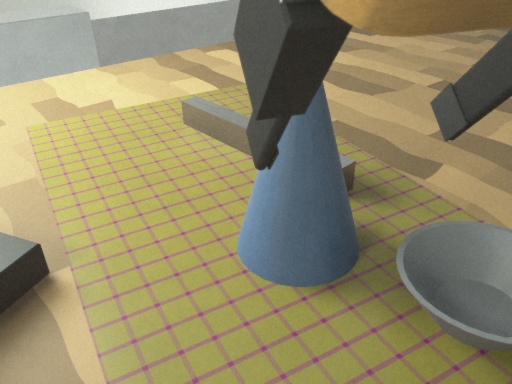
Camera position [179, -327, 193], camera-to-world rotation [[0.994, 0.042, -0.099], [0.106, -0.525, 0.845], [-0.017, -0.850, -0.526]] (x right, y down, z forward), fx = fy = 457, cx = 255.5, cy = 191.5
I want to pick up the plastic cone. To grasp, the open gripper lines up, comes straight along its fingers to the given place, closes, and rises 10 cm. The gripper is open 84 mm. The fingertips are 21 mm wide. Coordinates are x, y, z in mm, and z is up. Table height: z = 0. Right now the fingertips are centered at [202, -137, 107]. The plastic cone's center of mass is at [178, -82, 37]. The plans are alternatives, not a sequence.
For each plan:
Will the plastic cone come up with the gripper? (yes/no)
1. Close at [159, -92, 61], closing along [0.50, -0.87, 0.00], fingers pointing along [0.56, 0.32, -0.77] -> no
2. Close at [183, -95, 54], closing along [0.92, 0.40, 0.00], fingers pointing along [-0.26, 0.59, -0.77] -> yes
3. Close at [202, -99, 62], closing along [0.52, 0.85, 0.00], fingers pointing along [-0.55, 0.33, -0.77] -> no
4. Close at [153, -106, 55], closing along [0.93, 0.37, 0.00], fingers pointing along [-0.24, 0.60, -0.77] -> no
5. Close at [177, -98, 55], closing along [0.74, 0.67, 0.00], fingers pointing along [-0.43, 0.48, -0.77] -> yes
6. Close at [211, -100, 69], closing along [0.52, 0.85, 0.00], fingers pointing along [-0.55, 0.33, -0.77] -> no
